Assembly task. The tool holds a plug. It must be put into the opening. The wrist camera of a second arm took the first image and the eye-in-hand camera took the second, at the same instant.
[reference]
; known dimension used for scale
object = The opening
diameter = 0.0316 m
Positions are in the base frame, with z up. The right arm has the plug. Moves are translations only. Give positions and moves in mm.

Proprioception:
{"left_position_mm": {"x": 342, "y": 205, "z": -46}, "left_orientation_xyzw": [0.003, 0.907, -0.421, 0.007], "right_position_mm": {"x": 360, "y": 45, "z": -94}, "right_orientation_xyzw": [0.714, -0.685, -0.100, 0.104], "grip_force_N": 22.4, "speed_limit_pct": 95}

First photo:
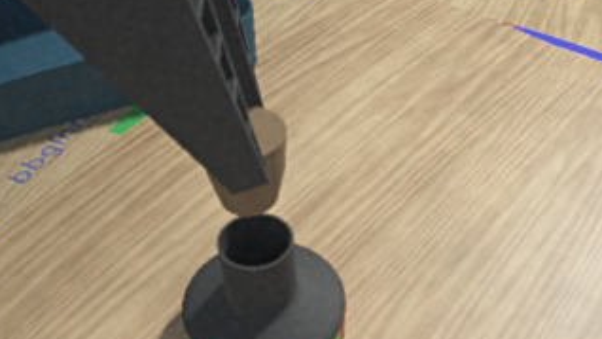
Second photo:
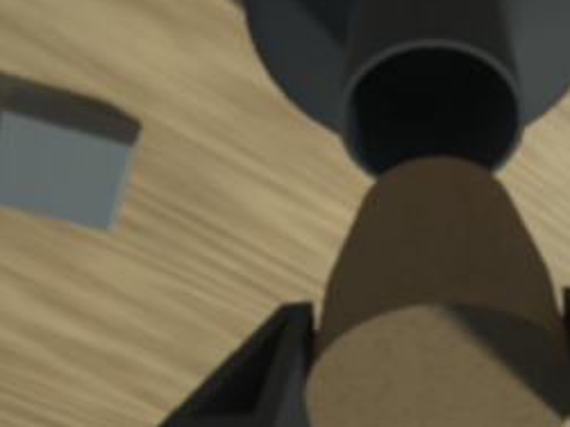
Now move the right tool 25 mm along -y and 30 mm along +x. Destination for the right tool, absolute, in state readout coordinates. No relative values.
{"x": 390, "y": 20, "z": -94}

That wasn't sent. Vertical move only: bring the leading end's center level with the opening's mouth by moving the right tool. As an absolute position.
{"x": 360, "y": 45, "z": -121}
